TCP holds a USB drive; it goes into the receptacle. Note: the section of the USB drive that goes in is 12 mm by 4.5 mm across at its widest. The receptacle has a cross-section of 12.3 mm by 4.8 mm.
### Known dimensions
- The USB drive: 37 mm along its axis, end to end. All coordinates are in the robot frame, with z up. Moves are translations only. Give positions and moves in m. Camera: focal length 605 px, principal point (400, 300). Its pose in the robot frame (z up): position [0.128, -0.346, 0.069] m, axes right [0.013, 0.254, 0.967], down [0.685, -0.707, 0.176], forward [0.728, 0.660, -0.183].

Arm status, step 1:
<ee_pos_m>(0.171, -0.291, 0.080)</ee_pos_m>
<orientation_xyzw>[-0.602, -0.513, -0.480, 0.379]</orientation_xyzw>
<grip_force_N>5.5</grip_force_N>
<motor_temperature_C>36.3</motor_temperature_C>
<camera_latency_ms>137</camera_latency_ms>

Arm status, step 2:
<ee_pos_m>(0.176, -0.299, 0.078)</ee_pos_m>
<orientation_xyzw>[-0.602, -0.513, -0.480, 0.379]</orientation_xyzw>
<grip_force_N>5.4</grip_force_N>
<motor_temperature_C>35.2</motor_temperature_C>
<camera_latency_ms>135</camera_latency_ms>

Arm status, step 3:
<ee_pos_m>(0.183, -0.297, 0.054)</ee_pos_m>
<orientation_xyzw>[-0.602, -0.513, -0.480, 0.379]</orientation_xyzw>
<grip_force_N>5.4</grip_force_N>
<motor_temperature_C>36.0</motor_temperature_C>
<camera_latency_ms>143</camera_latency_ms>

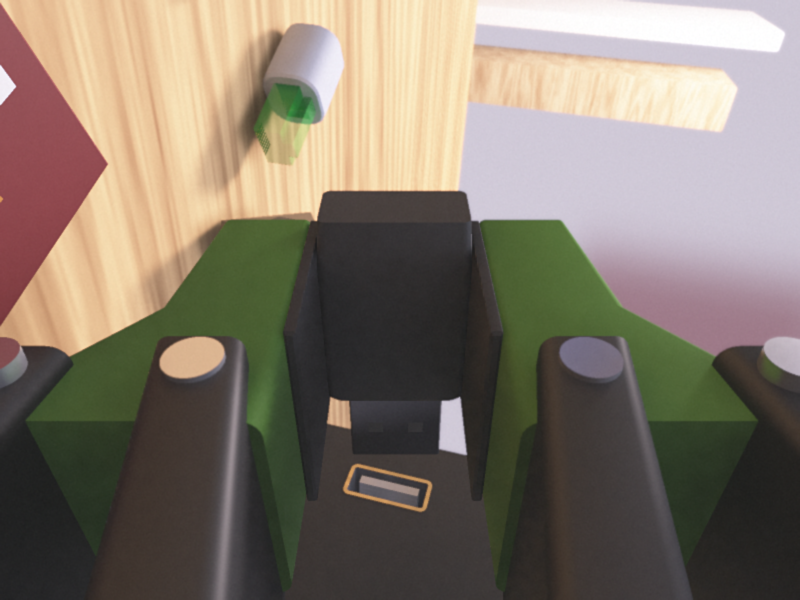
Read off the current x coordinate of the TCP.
0.183
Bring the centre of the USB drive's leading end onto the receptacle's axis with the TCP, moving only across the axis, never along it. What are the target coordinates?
(0.183, -0.295, 0.052)
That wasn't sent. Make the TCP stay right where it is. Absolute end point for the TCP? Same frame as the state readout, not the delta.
(0.183, -0.297, 0.054)
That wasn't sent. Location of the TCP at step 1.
(0.171, -0.291, 0.080)
